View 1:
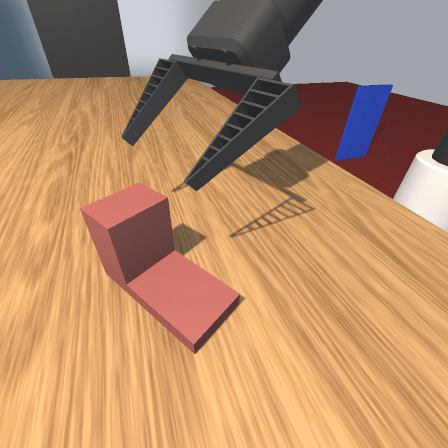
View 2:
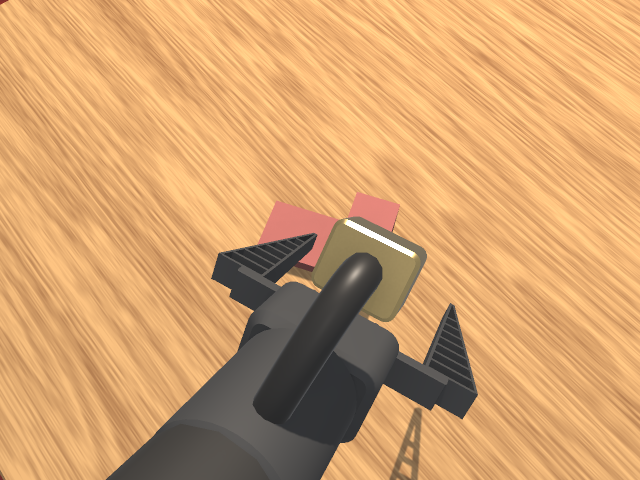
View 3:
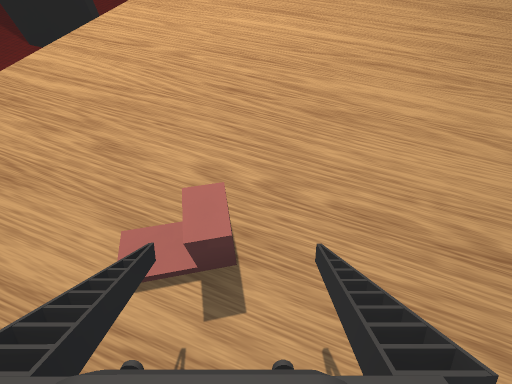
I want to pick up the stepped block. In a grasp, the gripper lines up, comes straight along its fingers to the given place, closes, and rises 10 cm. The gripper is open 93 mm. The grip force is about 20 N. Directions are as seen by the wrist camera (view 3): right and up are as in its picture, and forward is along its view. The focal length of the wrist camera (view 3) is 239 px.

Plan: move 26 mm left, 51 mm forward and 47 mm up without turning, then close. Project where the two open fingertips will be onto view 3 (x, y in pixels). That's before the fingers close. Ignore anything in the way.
(149, 176) and (267, 177)

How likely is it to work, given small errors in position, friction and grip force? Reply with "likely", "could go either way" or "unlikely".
could go either way

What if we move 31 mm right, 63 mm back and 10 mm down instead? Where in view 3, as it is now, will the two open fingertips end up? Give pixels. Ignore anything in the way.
(168, 334) and (464, 334)

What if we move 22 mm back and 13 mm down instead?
(135, 290) and (327, 290)

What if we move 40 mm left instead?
(85, 251) and (247, 252)

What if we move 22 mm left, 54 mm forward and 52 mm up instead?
(155, 170) and (271, 171)

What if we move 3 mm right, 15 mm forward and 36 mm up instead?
(170, 190) and (315, 191)

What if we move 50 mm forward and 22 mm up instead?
(181, 207) and (299, 208)

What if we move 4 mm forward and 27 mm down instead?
(157, 296) and (314, 296)

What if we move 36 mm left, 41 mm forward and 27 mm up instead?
(129, 201) and (253, 202)
